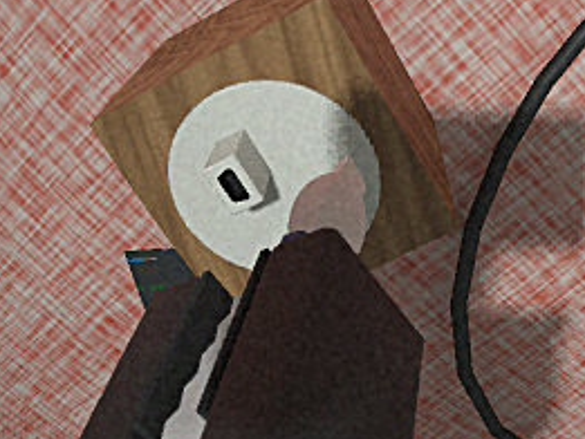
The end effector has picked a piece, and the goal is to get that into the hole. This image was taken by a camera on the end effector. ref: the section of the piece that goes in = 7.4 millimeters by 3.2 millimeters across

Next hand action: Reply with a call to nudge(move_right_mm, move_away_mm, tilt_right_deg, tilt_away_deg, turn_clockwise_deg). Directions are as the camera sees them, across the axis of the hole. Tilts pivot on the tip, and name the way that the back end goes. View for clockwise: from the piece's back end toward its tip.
nudge(-23.5, 20.9, 11, -6, -4)
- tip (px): (351, 173)
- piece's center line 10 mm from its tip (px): (339, 200)
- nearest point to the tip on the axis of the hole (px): (215, 237)
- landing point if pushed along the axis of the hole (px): (352, 128)
